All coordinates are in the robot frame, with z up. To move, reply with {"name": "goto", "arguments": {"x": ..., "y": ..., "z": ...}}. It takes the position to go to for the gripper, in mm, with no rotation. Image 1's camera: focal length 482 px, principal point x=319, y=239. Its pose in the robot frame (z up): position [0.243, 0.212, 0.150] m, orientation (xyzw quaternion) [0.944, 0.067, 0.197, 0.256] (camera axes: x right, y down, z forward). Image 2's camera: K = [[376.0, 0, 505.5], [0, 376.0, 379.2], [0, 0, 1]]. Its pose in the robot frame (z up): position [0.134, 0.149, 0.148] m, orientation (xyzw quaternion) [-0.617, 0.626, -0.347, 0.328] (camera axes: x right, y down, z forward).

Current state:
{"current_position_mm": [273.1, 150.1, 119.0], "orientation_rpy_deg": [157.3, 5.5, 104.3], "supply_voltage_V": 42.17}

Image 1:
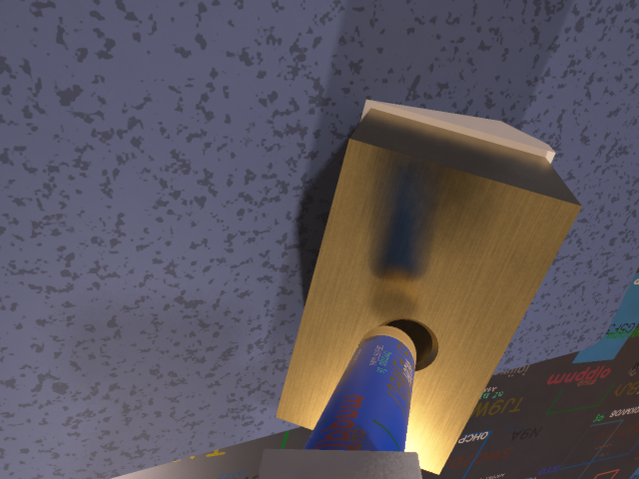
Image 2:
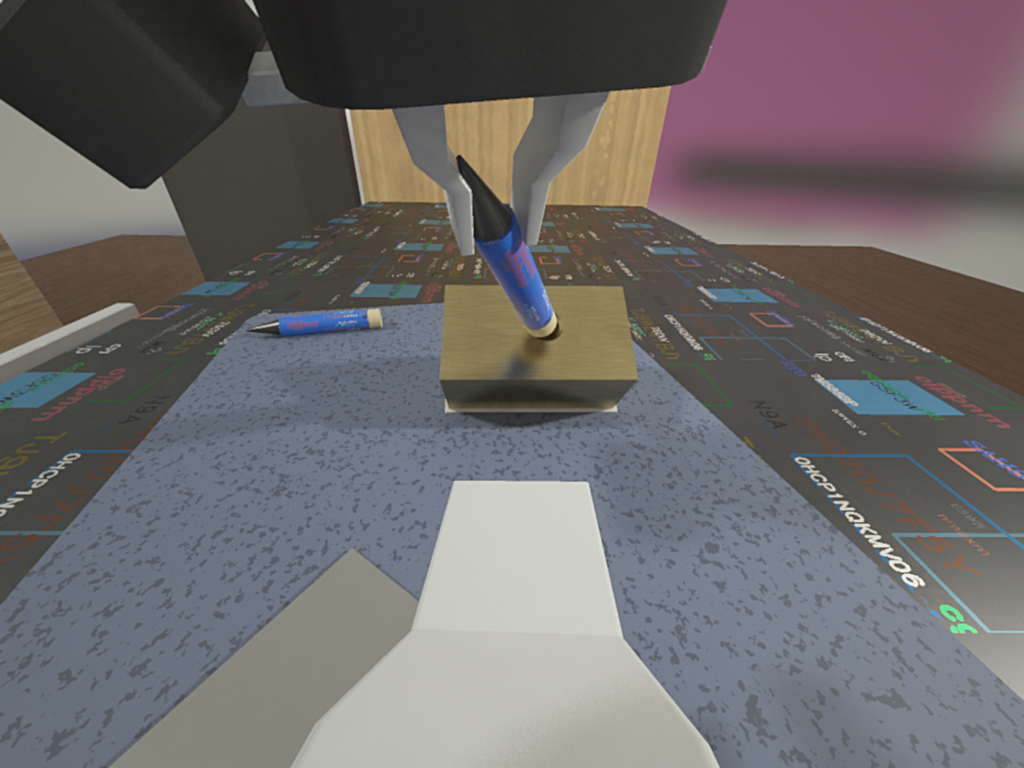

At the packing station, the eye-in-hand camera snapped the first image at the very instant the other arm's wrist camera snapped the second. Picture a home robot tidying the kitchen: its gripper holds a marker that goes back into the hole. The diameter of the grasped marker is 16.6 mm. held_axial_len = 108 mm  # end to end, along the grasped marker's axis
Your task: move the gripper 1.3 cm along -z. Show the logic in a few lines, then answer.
Now at [273.1, 150.1, 119.0]
Move by [0.0, 0.0, -13.0]
x: 273.1 + 0.0 = 273.1
y: 150.1 + 0.0 = 150.1
z: 119.0 - 13.0 = 106.0
So: {"name": "goto", "arguments": {"x": 273.1, "y": 150.1, "z": 106.0}}
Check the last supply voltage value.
42.17 V
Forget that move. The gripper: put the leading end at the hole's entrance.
{"name": "goto", "arguments": {"x": 284.0, "y": 146.3, "z": 112.6}}
